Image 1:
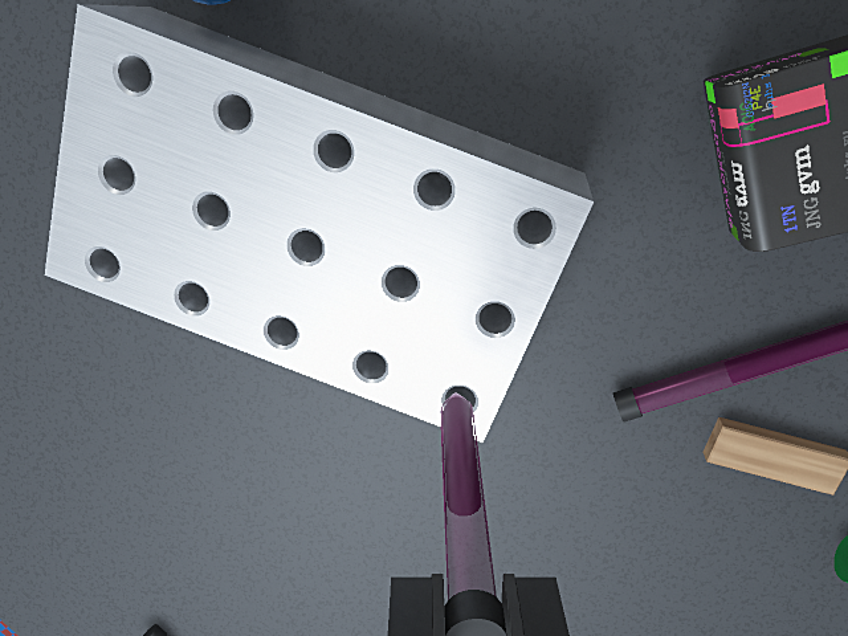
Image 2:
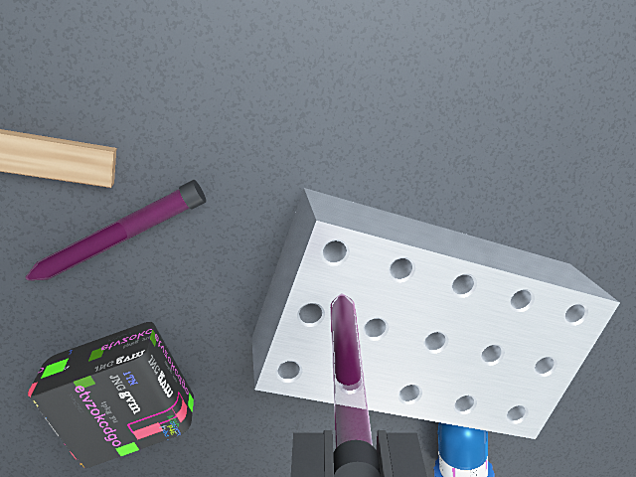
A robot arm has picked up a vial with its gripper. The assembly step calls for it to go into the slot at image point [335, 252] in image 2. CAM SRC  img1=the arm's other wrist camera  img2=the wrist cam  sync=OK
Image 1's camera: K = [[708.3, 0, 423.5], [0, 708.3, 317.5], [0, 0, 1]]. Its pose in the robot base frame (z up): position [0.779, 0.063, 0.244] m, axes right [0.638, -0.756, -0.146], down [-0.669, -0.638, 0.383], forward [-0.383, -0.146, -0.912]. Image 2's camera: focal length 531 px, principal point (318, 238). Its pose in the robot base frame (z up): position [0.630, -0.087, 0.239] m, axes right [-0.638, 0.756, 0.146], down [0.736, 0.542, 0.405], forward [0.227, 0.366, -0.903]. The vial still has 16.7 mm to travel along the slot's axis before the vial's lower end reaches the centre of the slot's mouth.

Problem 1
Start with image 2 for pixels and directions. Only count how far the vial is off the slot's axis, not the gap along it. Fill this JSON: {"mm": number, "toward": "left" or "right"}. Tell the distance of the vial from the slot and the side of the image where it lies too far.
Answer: {"mm": 3.9, "toward": "left"}
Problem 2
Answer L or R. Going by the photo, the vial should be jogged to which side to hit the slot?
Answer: R
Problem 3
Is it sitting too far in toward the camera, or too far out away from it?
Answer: Too far out away from it
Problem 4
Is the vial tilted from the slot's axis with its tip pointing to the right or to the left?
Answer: right
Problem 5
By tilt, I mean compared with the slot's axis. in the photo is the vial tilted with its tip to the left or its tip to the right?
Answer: right
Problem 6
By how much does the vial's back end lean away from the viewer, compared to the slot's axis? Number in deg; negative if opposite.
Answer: -4
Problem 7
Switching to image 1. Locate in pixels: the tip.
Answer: (455, 396)
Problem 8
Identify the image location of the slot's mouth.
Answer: (459, 401)
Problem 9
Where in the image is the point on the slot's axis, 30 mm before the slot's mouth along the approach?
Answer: (449, 452)
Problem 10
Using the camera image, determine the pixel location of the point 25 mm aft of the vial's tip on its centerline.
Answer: (459, 443)
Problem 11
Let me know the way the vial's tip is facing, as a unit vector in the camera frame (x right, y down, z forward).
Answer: [0.00, -0.40, 0.92]
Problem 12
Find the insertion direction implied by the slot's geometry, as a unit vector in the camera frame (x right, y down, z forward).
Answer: [0.15, -0.38, 0.91]
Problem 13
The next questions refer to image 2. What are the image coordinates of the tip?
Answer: (341, 295)
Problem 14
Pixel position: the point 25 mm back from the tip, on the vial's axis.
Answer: (344, 330)
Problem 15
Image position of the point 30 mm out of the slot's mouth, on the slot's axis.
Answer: (349, 287)
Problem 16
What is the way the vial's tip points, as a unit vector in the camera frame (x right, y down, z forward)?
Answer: [0.00, -0.40, 0.92]
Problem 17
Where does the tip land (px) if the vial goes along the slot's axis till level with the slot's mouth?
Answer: (334, 276)
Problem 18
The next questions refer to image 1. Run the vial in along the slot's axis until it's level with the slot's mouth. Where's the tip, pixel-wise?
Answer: (461, 371)
